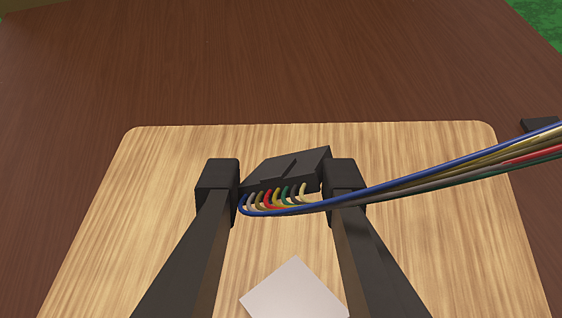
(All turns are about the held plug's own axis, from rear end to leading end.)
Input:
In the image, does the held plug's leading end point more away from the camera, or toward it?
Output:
Away
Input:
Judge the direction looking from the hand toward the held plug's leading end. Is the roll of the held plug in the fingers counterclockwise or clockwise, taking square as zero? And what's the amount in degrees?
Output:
Counterclockwise, 17 degrees
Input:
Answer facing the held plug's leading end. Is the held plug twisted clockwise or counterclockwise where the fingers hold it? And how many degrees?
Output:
Clockwise, 17 degrees
